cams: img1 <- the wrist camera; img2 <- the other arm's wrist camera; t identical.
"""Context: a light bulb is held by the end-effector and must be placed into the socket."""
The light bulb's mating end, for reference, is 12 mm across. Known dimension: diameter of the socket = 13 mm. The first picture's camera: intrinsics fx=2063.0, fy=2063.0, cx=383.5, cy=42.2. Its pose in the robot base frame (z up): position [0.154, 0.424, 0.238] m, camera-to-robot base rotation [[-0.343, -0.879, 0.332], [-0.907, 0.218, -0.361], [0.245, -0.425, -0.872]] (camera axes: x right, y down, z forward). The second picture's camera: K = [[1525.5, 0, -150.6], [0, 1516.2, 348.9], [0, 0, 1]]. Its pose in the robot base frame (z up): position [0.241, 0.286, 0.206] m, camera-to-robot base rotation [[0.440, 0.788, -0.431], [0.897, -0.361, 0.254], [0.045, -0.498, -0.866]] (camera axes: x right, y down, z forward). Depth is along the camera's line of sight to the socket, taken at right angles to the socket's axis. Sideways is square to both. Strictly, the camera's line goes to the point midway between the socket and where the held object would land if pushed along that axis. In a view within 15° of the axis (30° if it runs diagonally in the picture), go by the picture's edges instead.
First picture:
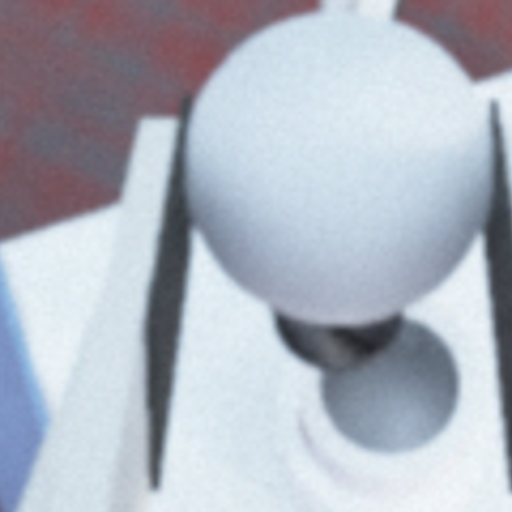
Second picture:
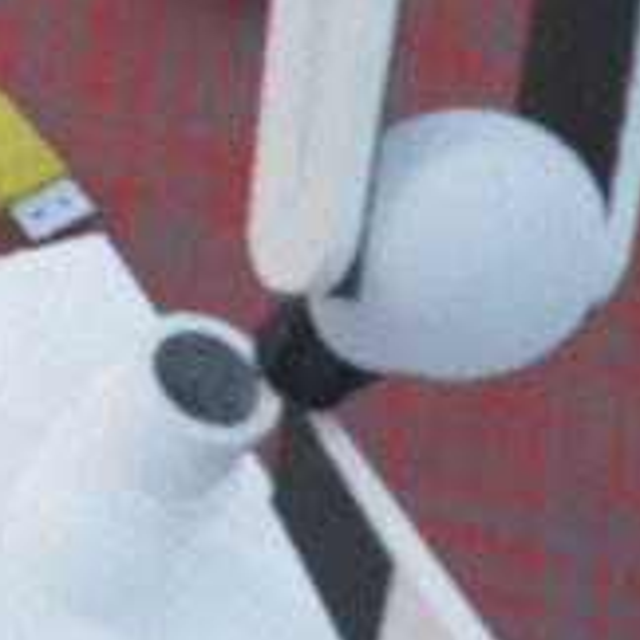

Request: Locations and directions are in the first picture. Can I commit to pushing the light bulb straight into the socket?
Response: Not yet. Swing the light bulb's rear end 11° down in the image, pivoting on its leading end. Move the light bulb 4.8 mm right and 4.2 mm down in the image. Then guide it straight in.

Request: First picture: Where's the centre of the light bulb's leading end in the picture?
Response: (337, 312)

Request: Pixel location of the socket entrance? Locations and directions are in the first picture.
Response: (390, 384)

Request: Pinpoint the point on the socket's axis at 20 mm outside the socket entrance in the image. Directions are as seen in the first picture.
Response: (396, 333)

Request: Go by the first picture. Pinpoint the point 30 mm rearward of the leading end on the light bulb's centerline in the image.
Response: (340, 144)

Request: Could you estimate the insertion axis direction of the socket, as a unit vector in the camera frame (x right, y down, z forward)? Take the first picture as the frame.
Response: [-0.02, 0.36, 0.93]

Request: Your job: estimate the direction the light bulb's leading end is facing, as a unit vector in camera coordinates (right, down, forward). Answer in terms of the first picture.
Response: [-0.03, 0.53, 0.85]

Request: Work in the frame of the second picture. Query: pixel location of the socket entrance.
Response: (207, 377)

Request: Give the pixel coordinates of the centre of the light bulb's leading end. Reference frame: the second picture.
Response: (299, 362)

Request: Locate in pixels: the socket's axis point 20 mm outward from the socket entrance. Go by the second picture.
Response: (295, 265)

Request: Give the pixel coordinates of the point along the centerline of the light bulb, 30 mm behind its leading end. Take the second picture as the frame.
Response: (483, 225)

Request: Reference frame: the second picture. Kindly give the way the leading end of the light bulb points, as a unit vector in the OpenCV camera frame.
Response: [-0.27, 0.40, 0.87]

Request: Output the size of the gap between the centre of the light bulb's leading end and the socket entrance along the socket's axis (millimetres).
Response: 9.6 mm

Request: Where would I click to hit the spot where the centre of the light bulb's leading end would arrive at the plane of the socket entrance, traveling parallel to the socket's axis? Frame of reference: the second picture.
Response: (257, 411)

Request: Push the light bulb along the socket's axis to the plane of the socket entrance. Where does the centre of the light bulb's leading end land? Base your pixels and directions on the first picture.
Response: (337, 337)

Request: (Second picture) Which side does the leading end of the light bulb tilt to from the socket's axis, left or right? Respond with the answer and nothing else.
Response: left

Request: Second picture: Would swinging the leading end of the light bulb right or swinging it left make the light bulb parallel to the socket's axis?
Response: right
